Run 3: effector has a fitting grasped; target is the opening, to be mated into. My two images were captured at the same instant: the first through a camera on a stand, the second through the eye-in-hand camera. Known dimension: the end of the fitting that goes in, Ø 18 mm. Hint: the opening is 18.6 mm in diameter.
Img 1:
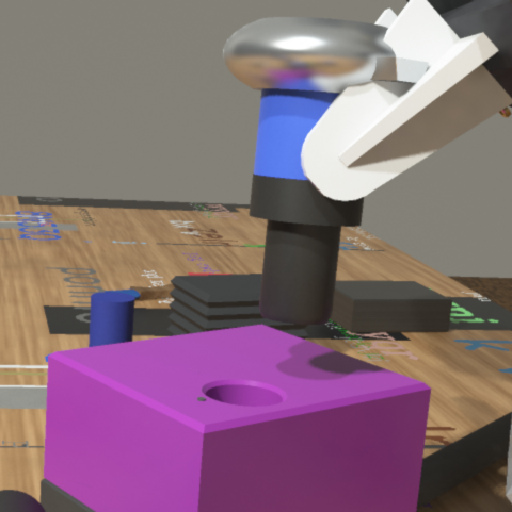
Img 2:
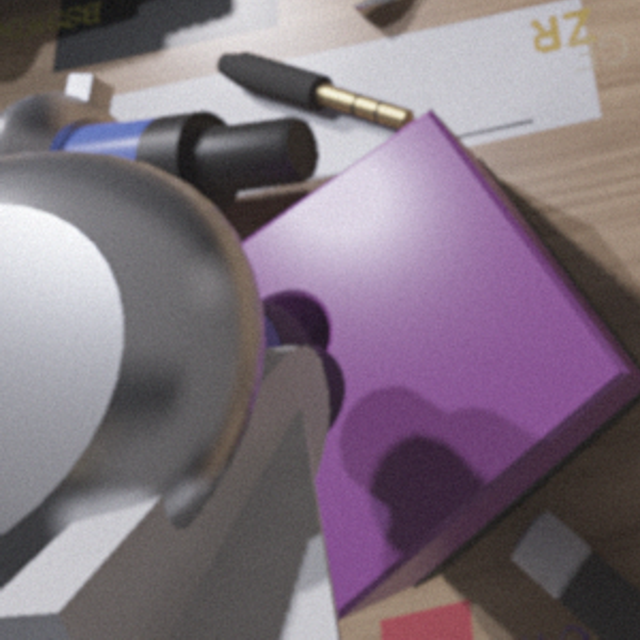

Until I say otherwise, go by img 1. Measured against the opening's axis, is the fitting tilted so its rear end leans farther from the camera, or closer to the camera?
farther
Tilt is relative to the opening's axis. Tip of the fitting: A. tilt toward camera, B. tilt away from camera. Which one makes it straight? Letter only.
B
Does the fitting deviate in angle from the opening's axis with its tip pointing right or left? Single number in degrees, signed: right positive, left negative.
-0.7
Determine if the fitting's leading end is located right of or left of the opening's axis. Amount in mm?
right, 11 mm
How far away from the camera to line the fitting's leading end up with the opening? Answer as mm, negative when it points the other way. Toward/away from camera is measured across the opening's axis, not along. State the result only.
-14
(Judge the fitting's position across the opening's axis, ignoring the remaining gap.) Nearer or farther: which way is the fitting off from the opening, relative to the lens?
Farther
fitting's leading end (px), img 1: (294,318)
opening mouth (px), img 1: (244,392)
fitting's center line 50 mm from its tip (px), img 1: (315,114)
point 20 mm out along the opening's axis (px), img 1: (251,311)
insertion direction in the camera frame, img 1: [-0.06, 0.97, 0.24]
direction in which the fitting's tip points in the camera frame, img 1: [-0.08, 0.98, 0.16]
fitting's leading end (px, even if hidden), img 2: (296,397)
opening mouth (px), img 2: (282,340)
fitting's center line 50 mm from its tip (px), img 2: (99,386)
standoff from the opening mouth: 16 mm
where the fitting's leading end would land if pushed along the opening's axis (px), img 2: (339,401)
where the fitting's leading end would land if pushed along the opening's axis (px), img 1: (289,379)
